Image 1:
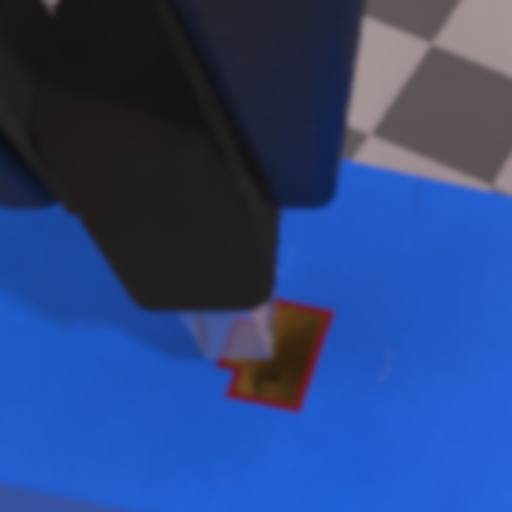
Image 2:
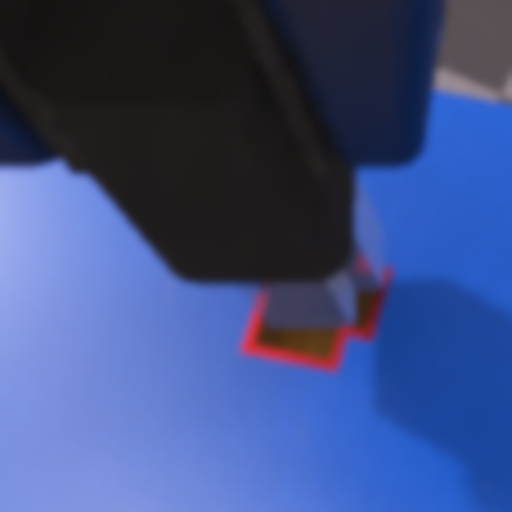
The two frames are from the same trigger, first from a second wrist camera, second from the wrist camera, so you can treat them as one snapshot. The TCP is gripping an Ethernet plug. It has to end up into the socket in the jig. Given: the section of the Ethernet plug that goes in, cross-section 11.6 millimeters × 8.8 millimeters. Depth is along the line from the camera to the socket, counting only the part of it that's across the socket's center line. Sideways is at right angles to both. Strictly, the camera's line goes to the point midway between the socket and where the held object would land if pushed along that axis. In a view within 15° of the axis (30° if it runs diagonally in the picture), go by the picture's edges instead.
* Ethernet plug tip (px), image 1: (243, 309)
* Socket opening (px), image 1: (281, 353)
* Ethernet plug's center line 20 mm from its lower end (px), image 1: (196, 207)
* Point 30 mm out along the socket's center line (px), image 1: (227, 196)
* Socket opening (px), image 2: (310, 290)
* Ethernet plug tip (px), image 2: (316, 263)
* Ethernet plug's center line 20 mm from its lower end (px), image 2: (245, 146)
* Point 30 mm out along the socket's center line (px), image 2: (192, 138)
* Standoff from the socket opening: 0.0084 m
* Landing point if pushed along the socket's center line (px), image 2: (341, 297)
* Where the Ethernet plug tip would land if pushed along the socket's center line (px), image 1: (257, 346)
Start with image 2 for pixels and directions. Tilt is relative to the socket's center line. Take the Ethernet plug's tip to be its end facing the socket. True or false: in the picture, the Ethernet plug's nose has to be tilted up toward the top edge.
True
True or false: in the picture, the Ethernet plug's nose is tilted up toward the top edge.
False
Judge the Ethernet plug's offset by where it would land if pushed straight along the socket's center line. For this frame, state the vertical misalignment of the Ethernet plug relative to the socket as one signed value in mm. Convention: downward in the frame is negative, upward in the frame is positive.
-0.7 mm
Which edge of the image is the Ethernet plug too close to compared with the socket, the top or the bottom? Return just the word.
bottom
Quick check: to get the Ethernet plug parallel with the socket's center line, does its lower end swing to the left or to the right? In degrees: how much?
Right, 1 degree
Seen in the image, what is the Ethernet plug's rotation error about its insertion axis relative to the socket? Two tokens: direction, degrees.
anticlockwise 14
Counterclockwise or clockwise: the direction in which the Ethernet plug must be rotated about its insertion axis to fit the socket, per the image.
clockwise
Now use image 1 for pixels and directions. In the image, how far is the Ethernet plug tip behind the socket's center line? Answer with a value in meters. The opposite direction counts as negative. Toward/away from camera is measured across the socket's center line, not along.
0.0017
